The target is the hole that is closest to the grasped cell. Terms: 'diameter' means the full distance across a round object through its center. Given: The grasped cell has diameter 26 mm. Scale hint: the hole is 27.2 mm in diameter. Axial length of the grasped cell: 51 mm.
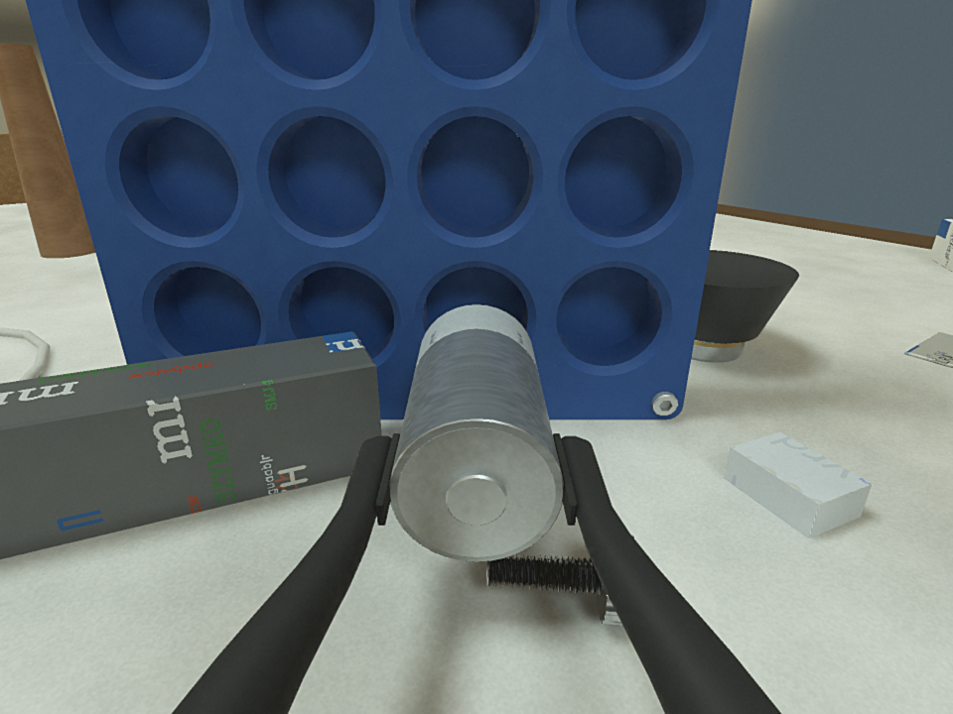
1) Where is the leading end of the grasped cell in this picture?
[476, 358]
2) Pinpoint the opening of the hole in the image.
[475, 321]
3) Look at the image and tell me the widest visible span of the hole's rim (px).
106
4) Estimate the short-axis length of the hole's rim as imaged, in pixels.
99
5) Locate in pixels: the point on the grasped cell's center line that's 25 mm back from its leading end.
[476, 412]
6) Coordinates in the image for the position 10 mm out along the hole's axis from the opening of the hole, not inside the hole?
[475, 335]
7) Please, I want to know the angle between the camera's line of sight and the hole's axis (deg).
20.6
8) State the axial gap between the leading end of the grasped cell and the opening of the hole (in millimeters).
17.7
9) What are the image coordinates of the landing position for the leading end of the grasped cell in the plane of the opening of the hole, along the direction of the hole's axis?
[476, 329]
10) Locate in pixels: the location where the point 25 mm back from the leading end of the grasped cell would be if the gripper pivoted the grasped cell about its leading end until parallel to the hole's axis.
[476, 413]
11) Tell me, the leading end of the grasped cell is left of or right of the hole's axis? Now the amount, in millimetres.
0.3 mm right
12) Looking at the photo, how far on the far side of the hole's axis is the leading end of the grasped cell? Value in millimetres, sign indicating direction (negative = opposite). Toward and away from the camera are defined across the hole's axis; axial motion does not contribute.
2.4
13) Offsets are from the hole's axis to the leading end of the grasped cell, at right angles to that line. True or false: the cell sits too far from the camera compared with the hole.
True
